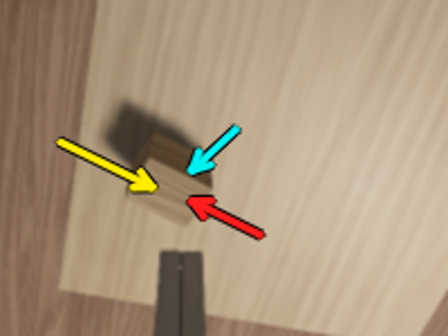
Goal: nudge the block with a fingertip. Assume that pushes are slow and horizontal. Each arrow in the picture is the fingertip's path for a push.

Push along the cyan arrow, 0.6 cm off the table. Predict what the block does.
It slides, and turns clockwise by about 40° (seen from above).
